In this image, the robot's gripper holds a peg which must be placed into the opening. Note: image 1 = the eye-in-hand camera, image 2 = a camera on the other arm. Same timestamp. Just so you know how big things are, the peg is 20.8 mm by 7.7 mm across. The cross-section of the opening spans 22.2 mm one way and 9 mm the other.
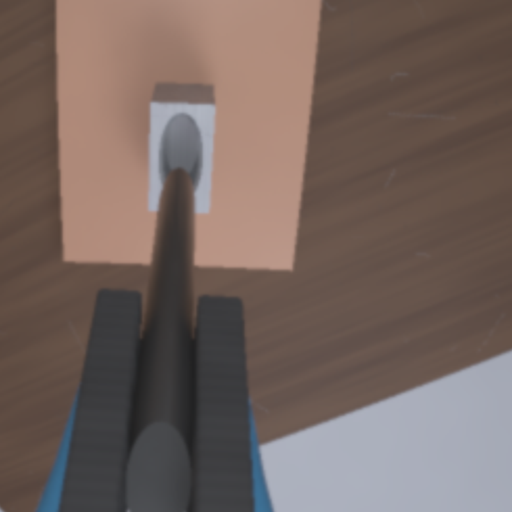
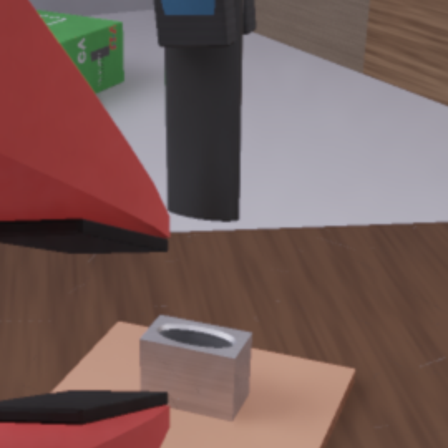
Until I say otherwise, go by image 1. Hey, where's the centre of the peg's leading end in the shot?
[176, 215]
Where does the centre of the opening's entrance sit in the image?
[180, 159]
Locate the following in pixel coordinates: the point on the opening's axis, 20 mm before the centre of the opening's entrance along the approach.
[178, 189]
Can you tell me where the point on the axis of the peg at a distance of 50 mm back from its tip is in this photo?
[165, 363]
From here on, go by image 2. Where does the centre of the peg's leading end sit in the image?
[203, 214]
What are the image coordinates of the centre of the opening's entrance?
[196, 335]
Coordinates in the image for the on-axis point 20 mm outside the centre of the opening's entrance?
[197, 273]
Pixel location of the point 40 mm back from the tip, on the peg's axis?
[202, 64]
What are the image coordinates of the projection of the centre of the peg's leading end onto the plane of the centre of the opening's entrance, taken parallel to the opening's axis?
[200, 336]
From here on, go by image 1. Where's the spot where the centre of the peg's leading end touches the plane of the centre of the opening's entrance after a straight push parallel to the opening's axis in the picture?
[180, 154]
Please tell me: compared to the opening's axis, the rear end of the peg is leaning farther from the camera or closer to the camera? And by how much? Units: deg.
farther, 1°
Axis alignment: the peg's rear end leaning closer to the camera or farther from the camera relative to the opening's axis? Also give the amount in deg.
farther, 1°
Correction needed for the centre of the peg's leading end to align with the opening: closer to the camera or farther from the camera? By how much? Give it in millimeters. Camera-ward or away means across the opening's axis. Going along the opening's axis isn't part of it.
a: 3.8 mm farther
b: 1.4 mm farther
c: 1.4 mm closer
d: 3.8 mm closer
b
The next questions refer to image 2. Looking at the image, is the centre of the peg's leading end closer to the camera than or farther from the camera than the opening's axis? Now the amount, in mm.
closer, 0.4 mm
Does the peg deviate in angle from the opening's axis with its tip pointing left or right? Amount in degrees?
right, 1°
